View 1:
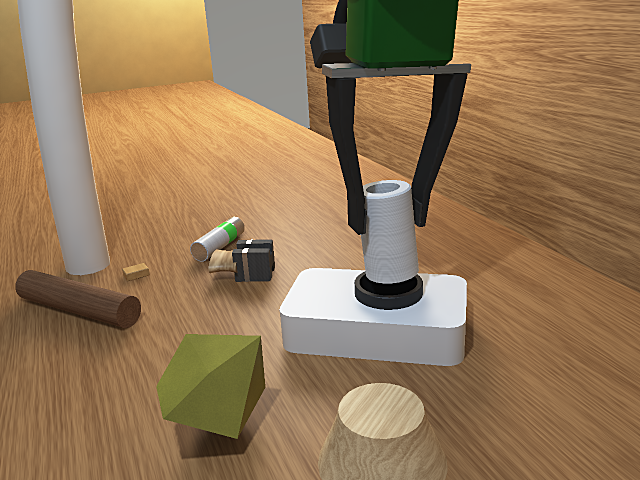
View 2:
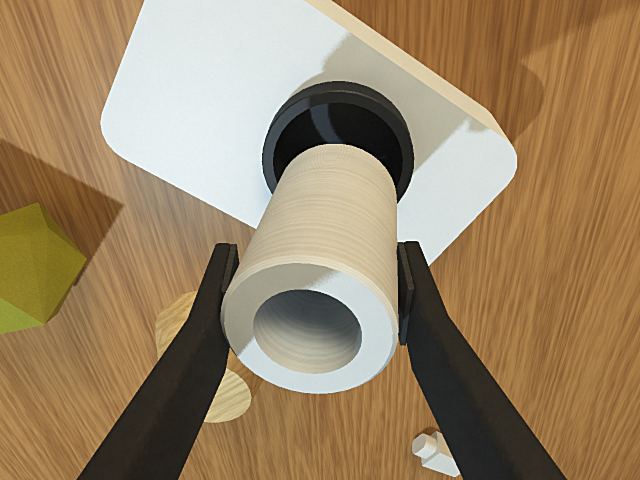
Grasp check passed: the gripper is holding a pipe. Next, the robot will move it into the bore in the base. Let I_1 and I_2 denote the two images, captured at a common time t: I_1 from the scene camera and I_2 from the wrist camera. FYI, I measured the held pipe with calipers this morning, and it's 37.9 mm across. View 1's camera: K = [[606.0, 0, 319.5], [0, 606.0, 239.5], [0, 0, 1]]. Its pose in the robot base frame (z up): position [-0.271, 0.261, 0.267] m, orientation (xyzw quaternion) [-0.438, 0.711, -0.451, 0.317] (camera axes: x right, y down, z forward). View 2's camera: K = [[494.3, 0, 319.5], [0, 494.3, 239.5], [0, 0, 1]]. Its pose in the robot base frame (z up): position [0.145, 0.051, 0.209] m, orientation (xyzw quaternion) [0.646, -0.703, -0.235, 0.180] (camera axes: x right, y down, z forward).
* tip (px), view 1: [392, 271]
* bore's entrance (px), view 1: [388, 281]
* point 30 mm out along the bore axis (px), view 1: [387, 244]
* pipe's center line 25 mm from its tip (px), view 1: [388, 239]
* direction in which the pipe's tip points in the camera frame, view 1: [0.14, 0.92, 0.36]
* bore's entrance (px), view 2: [337, 166]
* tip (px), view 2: [336, 200]
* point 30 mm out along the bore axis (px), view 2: [335, 213]
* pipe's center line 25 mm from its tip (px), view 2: [327, 241]
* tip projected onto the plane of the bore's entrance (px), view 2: [337, 184]
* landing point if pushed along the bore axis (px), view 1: [392, 285]
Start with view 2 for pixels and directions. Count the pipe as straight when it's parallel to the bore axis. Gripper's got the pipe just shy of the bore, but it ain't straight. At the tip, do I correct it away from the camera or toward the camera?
Toward
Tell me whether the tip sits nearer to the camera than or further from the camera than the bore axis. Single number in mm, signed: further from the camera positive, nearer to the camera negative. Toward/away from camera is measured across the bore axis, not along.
7
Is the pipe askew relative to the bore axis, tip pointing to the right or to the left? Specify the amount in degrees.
4° right
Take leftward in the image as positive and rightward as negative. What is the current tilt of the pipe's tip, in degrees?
-4°
